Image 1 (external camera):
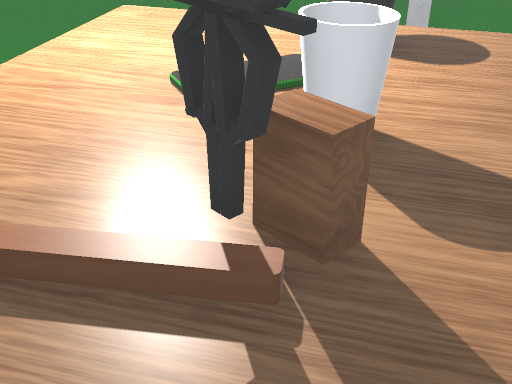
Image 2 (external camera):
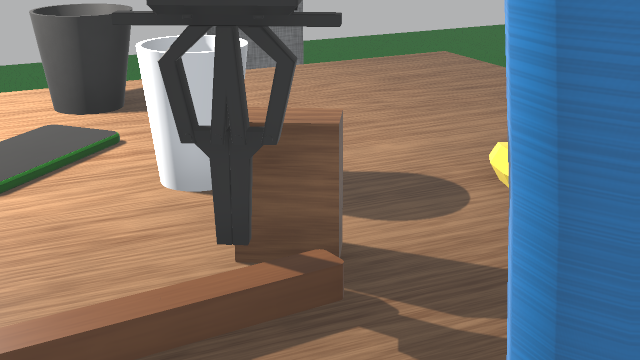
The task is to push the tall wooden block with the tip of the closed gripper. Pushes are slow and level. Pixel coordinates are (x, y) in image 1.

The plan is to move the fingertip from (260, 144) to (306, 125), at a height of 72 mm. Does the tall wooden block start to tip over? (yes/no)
yes
